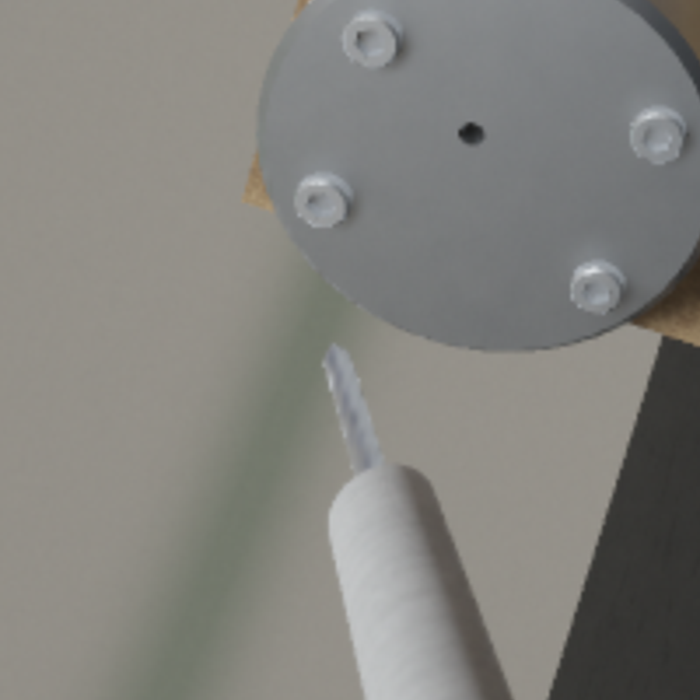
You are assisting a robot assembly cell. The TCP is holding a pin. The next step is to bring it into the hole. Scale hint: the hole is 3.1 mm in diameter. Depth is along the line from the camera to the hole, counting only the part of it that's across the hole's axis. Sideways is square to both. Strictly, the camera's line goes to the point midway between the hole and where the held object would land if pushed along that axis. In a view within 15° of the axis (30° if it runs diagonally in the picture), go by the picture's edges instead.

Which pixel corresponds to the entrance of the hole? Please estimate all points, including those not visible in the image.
(471, 134)
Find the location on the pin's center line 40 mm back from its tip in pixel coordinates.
(410, 605)
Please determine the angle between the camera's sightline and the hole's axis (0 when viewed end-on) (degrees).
31°
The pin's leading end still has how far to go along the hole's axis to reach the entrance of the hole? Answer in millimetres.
45.9 mm
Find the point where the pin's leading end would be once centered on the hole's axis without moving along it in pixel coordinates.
(356, 386)
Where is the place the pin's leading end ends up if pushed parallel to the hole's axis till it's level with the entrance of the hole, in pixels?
(455, 101)
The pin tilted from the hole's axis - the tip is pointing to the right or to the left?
Left
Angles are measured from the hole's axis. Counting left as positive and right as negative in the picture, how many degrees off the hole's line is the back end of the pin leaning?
-16°
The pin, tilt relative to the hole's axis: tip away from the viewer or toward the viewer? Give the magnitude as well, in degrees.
Away, 23°
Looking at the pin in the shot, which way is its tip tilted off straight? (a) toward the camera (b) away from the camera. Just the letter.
b
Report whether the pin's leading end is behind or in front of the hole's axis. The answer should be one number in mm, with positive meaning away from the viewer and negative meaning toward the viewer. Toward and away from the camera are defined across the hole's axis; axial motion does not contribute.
-3.1
